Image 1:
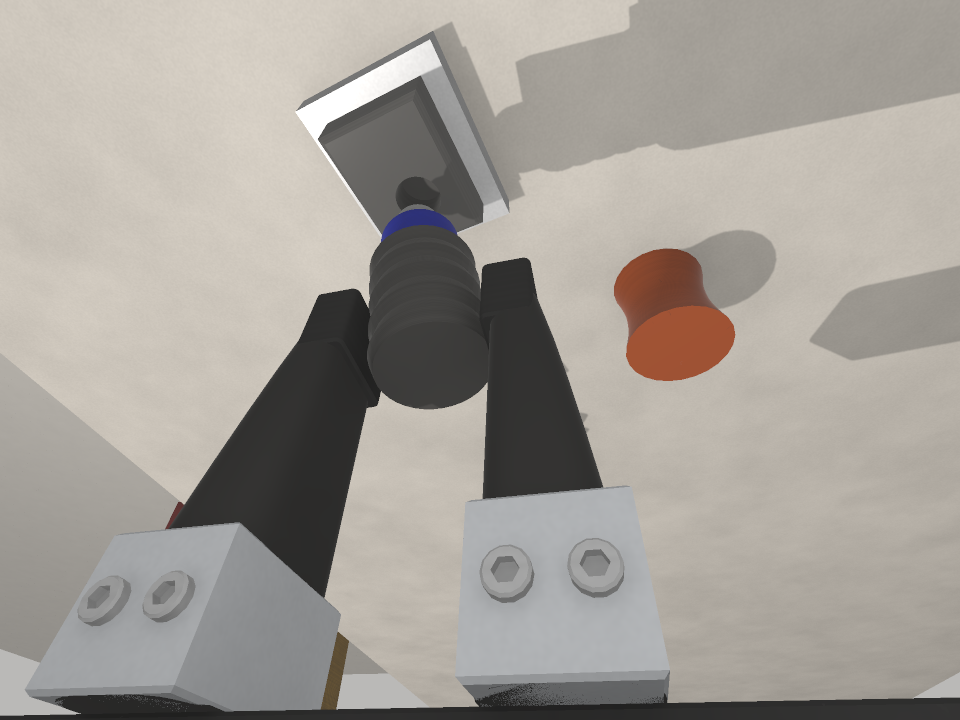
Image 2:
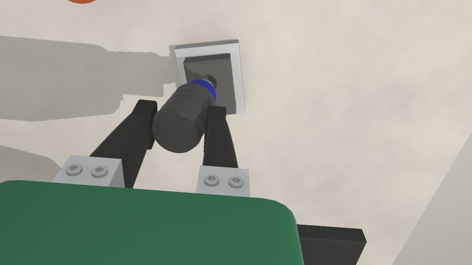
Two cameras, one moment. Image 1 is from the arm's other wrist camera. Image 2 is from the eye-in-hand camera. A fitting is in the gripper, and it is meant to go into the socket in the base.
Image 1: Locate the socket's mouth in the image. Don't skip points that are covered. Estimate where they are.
(418, 198)
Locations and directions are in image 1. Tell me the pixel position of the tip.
(417, 223)
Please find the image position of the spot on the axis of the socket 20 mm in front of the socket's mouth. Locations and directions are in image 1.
(409, 238)
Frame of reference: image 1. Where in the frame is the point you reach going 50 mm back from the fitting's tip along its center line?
(432, 352)
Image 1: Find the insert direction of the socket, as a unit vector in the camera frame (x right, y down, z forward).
[0.03, -0.71, 0.70]
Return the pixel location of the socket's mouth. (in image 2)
(207, 83)
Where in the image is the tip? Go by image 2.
(205, 87)
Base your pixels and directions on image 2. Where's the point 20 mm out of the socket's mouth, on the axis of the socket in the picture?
(204, 97)
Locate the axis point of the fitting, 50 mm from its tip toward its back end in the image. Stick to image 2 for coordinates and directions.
(177, 128)
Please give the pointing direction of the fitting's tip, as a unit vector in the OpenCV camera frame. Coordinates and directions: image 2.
[0.18, -0.50, 0.85]
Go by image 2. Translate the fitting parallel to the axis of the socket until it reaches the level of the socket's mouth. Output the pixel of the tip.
(206, 81)
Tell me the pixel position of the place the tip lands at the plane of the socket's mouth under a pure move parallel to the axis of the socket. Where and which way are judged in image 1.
(422, 204)
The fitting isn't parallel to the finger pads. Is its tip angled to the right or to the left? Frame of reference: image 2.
right
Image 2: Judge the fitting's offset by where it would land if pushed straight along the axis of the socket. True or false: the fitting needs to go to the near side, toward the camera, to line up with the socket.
False
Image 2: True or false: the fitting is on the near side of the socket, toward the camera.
True
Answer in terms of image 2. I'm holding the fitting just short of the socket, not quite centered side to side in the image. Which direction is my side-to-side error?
Leftward.
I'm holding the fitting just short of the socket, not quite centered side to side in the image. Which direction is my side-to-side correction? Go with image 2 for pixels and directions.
Rightward.
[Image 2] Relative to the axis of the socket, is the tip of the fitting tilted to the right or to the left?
right
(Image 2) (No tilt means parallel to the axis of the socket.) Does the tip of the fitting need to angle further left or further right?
Further left
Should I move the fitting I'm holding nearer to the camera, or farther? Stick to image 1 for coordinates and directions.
I should move it nearer.
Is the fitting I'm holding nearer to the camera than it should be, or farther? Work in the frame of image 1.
It's farther than it should be.
